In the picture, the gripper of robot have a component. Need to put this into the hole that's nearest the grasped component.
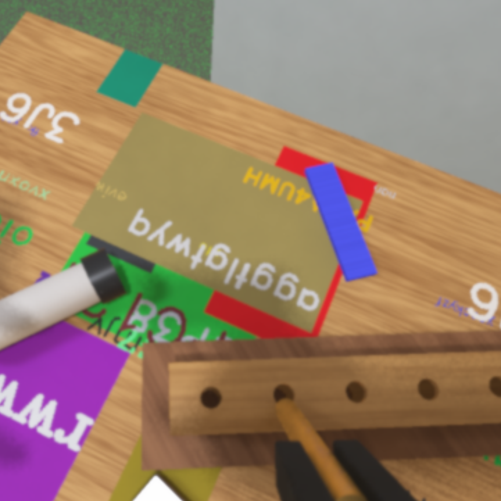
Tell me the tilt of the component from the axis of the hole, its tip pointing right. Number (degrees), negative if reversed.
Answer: 3
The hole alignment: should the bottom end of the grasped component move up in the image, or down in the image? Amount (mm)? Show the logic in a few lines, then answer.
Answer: Tip at (286, 409), hole at (284, 394)
Gap along the axis ≈ 4.7 mm
Pushed straight in, it lands at (283, 409)
Its miss has a component of 15.0 px down in the image
Scale that way ≈ 2.6 px/mm
Offset = 15.0 / 2.6 = 5.8 mm
=> Up, 5.8 mm
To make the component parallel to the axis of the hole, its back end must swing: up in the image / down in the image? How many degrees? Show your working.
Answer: Tip at (286, 409)
50 mm back along its center line: (317, 459)
If it were straight, that would be at (323, 401)
The difference has a component of 58.4 px down in the image
At about 3.92 px/mm, that's 58.4 / 3.92 = 14.9 mm
Its back end leans asin(14.9 / 50) = 17° that way, so its tip points up in the image
=> Up, 17 degrees
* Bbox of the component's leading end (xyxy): [275, 398, 296, 419]
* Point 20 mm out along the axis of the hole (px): (295, 390)
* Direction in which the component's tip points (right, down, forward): [0.03, 0.00, 1.00]
